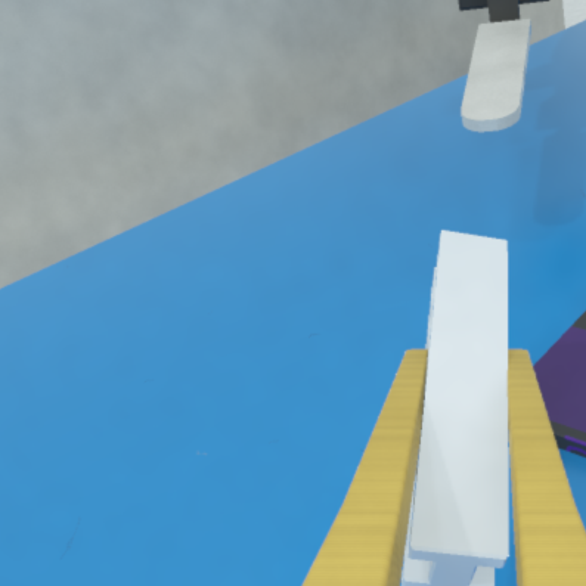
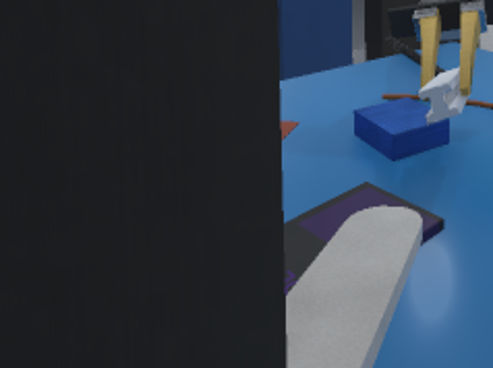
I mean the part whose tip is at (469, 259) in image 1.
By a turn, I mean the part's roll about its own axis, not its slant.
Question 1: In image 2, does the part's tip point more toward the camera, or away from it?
toward

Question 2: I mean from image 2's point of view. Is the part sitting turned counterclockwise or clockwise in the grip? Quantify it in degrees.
counterclockwise, 10.3°

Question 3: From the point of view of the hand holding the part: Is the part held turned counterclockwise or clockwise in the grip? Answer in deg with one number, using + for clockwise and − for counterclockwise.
10.3
